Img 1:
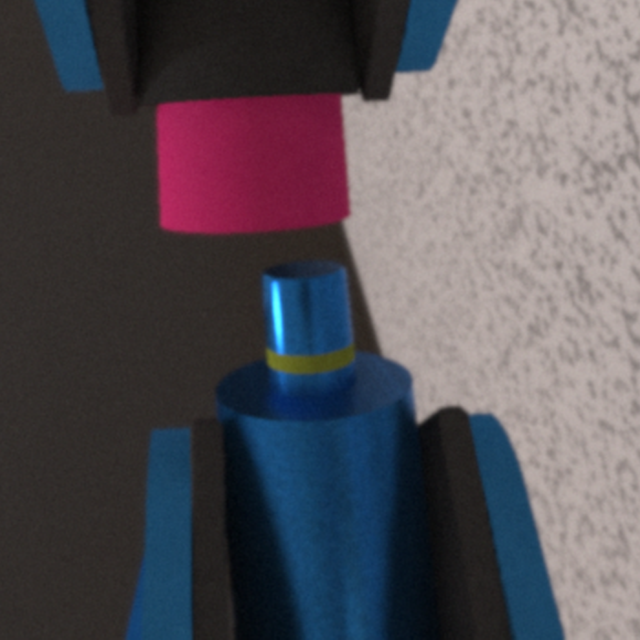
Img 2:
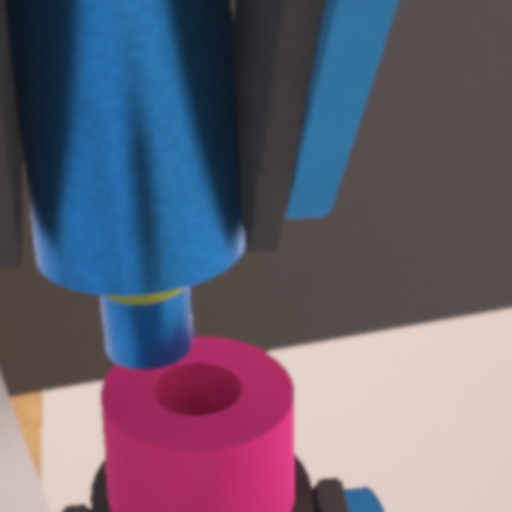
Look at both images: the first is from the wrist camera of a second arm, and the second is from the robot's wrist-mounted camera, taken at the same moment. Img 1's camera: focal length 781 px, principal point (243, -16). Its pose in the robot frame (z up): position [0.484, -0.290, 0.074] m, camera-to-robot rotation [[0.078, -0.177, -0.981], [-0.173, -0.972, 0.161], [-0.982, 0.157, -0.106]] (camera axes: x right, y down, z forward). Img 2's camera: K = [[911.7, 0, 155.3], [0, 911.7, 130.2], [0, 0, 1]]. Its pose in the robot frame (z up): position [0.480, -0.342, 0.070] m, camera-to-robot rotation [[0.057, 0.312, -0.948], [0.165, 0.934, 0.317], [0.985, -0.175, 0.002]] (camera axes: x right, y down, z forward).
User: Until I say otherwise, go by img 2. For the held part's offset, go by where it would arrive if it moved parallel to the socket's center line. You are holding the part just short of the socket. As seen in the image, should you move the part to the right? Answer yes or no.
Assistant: Yes
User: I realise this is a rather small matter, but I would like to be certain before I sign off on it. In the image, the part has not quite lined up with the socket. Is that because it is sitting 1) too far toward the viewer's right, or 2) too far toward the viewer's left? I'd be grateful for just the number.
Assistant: 2
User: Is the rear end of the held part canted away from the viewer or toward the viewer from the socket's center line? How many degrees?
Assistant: 0.8° away
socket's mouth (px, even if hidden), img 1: (255, 218)
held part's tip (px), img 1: (302, 269)
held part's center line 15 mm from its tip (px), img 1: (321, 467)
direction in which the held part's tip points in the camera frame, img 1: [-0.09, -0.98, 0.16]
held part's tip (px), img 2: (149, 346)
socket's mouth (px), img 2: (196, 388)
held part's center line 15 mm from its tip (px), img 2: (133, 167)
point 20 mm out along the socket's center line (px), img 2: (187, 154)
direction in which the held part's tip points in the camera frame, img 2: [0.08, 0.95, 0.30]
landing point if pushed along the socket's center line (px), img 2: (152, 392)
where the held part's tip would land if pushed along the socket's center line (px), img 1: (299, 215)
